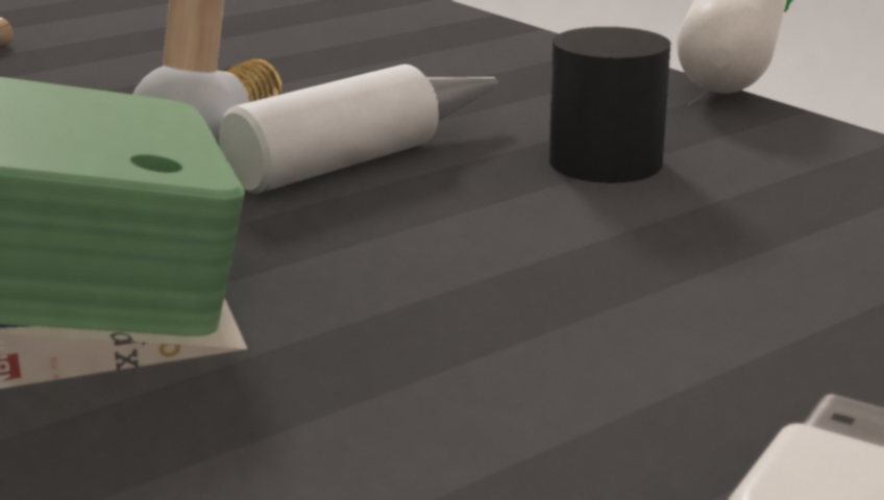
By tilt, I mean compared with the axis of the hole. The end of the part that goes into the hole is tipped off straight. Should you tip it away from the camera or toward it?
away

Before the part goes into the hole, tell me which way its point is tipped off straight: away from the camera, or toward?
Toward

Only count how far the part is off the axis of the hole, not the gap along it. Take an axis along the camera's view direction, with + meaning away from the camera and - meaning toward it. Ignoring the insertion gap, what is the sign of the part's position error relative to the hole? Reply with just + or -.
-

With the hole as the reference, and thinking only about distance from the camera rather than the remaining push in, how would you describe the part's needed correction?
Further from the camera

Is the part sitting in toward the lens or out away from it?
in

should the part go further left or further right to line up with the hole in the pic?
further left

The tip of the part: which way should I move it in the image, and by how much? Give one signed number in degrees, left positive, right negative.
3.6°

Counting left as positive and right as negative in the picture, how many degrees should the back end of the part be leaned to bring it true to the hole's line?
-3.6°
